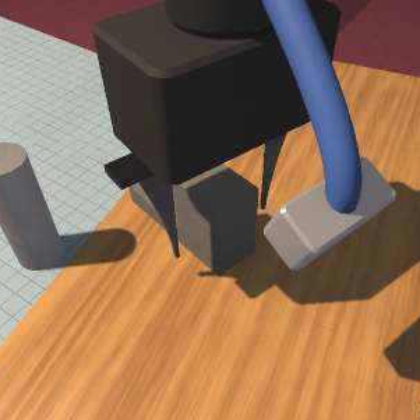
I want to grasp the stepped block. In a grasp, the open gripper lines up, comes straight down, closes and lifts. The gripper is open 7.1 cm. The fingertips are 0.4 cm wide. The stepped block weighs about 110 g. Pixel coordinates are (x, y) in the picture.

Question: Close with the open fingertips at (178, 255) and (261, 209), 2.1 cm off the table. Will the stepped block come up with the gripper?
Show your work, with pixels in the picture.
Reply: Way in: clear.
The fingers overlap it by 3.9 cm from their tips.
Width at the pads: 3.3 cm
Once gripped, the pads press on it about 5° from head-on.
Weight: about 110 g
Center of mass: (203, 213), 1.9 cm horizontally from the middle of where it's gripped
The pads can hold that.
Answer: Yes.
